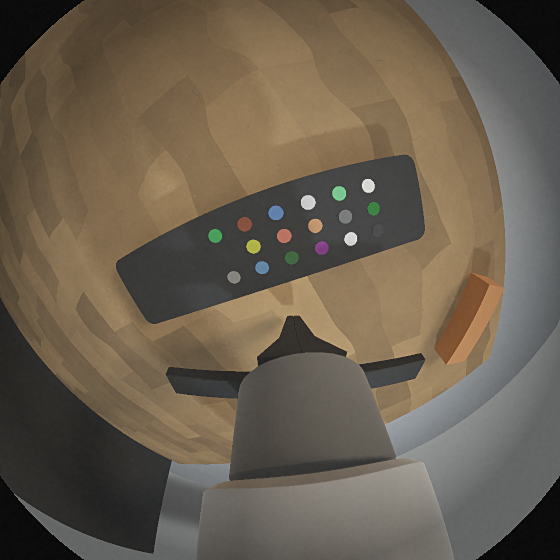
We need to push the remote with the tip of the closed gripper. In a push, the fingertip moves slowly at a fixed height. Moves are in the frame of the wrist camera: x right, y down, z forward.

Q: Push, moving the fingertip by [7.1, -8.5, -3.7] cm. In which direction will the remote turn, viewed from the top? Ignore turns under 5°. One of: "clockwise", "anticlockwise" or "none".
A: anticlockwise

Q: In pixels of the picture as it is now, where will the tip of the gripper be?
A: [413, 179]
